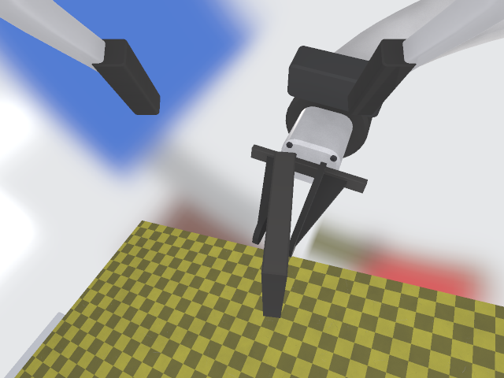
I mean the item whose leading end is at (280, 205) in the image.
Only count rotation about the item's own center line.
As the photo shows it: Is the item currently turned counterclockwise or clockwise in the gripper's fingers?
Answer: counterclockwise
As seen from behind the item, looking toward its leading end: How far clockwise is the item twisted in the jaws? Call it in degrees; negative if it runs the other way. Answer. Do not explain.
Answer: 15
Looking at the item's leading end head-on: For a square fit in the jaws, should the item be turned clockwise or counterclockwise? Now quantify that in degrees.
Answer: clockwise, 15°
